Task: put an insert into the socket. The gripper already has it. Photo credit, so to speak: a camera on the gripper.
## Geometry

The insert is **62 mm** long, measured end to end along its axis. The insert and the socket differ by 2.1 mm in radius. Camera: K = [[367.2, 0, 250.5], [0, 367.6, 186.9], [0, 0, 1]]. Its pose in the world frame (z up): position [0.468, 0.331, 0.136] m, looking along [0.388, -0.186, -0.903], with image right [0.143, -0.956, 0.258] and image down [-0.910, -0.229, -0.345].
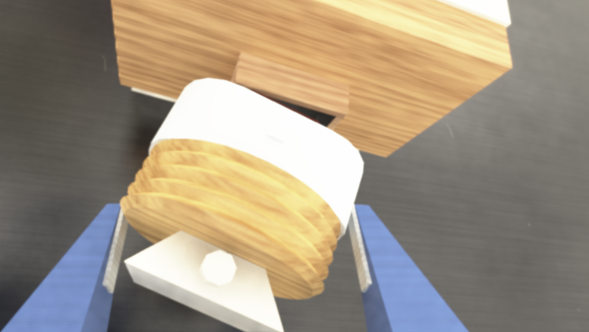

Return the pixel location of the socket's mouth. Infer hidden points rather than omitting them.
[278, 121]
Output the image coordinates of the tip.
[278, 118]
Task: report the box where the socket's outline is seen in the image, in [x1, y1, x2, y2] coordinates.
[226, 88, 336, 147]
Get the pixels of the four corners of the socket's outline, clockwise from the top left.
[241, 88], [336, 116], [308, 147], [226, 125]
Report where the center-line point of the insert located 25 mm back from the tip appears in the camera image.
[250, 182]
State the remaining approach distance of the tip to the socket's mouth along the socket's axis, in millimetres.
8.4 mm
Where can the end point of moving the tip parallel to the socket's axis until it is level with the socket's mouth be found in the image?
[281, 97]
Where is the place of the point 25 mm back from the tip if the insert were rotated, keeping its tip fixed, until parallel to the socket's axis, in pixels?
[268, 189]
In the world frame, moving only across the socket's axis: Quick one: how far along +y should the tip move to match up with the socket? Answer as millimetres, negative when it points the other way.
-3.8
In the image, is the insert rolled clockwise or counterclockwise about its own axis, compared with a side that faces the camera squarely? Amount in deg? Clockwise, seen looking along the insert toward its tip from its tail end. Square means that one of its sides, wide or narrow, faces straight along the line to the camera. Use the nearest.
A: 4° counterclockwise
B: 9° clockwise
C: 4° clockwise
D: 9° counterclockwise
C
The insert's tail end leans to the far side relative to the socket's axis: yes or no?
No
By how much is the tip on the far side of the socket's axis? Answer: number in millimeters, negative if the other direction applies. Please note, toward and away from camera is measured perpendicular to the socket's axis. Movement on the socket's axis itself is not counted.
-14.2
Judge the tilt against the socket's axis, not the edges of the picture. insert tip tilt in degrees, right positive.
13
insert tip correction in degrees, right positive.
-13
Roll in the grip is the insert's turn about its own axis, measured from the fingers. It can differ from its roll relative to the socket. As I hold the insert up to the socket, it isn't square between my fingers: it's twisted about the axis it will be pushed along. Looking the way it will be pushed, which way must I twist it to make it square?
Counterclockwise
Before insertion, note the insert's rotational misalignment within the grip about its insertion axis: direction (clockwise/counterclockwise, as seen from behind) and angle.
Clockwise, 12°
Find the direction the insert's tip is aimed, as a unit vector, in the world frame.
[0.97, -0.24, 0.00]
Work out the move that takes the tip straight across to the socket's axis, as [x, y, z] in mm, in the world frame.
[0.0, -3.8, -13.7]
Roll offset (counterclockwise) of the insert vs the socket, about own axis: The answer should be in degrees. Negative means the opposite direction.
+2
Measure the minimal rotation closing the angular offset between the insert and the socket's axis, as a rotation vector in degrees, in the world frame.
[0, 0, 14]
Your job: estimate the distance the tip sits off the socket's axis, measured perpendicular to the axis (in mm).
14.2
